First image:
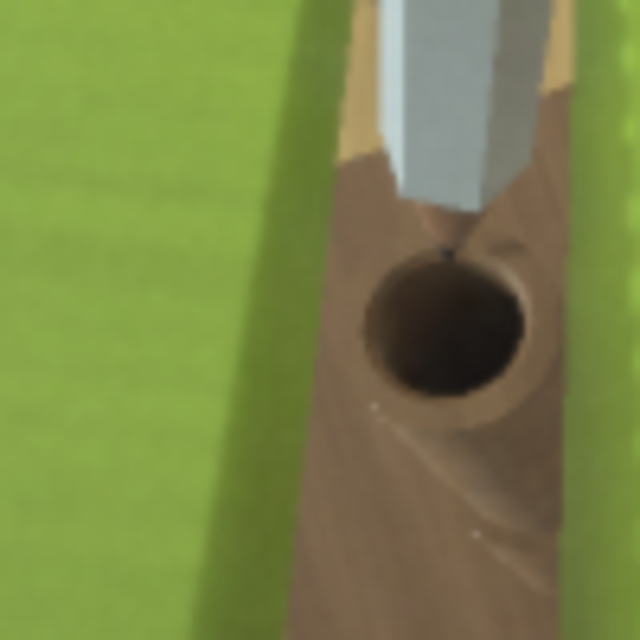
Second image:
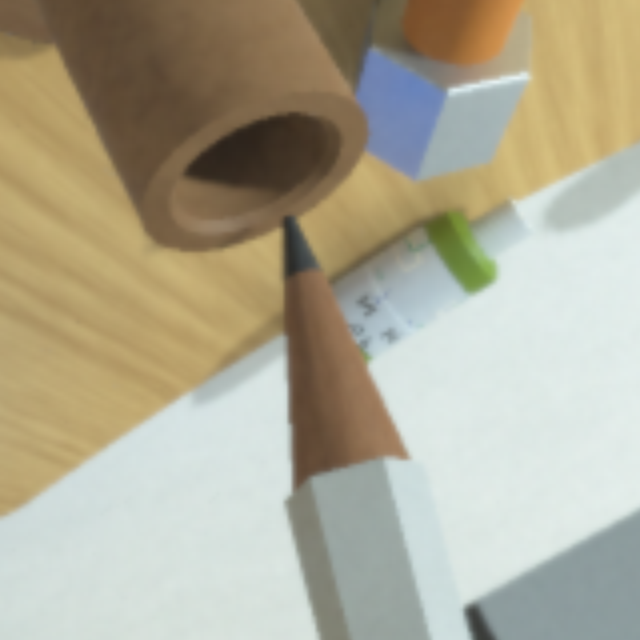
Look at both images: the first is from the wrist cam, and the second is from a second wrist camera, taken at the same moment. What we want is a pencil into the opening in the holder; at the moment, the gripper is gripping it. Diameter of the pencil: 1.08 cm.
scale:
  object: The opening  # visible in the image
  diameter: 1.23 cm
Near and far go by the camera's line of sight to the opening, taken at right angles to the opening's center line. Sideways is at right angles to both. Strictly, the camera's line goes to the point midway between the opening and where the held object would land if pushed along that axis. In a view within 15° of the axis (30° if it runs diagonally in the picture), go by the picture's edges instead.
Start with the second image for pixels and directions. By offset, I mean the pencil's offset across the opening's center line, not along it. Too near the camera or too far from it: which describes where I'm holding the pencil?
Too far from it.
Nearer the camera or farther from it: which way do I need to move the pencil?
Nearer the camera.
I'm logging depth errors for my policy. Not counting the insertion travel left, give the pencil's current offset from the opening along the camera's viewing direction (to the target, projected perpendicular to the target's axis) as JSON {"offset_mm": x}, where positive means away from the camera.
{"offset_mm": 6}
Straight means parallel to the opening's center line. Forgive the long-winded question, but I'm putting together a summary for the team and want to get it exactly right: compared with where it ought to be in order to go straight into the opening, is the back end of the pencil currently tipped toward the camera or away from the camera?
Away
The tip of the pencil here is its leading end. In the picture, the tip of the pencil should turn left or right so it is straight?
left
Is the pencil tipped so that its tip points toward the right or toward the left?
Its tip points toward the right.
